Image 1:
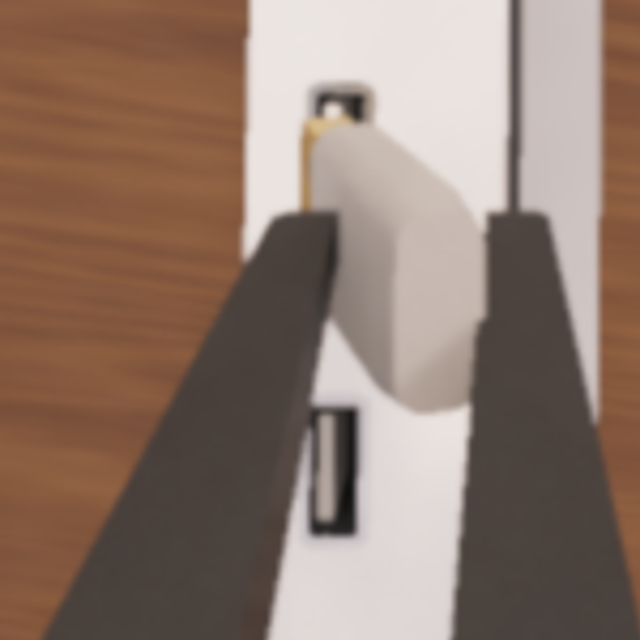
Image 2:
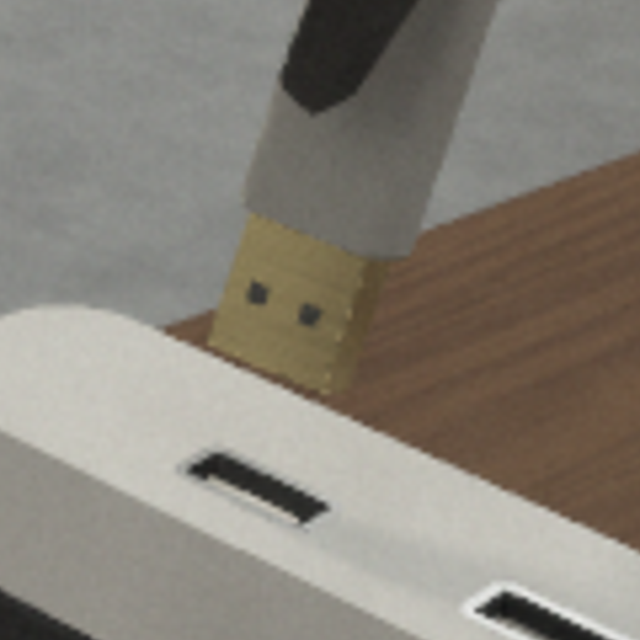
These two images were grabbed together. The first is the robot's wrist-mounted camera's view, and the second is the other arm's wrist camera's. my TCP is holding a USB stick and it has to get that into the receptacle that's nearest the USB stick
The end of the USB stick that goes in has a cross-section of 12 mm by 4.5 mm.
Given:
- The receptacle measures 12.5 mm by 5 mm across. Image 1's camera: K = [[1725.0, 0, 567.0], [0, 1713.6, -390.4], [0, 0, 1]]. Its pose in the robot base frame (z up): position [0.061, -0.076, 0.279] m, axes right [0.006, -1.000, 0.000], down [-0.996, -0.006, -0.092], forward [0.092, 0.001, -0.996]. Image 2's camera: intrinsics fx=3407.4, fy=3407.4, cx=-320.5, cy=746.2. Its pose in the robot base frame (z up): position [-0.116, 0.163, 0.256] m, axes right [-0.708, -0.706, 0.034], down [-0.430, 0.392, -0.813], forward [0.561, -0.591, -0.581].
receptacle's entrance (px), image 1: (339, 156)
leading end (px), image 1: (323, 184)
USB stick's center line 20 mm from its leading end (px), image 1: (371, 237)
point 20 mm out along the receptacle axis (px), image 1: (309, 208)
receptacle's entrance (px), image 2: (258, 488)
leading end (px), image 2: (276, 368)
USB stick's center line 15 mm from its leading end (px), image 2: (333, 197)
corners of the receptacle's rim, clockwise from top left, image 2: (183, 470), (218, 451), (334, 506), (299, 527)
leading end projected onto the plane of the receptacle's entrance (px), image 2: (257, 488)
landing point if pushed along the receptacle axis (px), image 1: (339, 155)
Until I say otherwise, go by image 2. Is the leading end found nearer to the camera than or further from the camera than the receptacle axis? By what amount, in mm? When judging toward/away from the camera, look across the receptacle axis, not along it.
further, 0.1 mm
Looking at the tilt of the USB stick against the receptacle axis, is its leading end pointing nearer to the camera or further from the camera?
nearer
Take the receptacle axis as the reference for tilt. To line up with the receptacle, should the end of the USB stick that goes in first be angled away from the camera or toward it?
away
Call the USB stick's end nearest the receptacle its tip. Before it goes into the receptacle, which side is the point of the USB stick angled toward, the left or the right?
It's angled toward the left.
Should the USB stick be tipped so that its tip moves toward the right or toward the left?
Its tip should move toward the right.
